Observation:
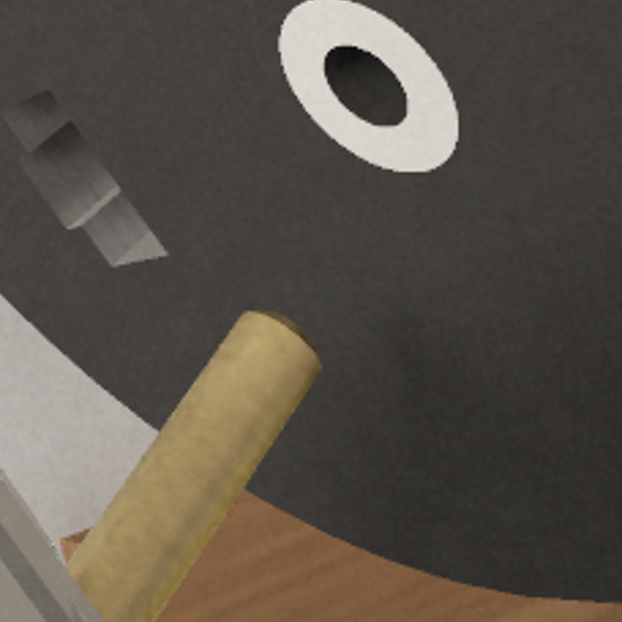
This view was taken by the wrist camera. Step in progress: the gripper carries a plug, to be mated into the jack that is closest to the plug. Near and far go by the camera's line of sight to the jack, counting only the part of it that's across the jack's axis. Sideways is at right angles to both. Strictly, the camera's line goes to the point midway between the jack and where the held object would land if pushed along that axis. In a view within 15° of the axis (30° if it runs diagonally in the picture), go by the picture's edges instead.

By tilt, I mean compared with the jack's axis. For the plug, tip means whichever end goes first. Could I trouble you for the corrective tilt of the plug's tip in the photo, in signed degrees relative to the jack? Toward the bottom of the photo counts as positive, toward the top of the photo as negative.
+9°
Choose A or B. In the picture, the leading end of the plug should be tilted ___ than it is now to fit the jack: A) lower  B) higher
A
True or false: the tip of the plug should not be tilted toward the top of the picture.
True
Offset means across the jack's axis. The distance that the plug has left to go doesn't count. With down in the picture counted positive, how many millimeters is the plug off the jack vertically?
5.1 mm
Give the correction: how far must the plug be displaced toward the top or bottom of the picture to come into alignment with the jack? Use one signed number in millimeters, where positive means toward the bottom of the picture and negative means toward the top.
-5.1 mm
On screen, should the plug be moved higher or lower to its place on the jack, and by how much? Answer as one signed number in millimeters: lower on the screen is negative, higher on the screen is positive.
+5.1 mm
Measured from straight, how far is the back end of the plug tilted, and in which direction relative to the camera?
7°, away from the camera
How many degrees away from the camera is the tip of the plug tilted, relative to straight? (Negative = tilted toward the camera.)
-7°
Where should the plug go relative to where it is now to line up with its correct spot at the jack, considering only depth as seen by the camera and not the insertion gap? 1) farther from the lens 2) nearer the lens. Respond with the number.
2
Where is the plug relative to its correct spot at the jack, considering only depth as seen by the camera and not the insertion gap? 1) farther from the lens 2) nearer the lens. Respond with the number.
1
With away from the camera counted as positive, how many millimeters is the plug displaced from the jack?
4.5 mm
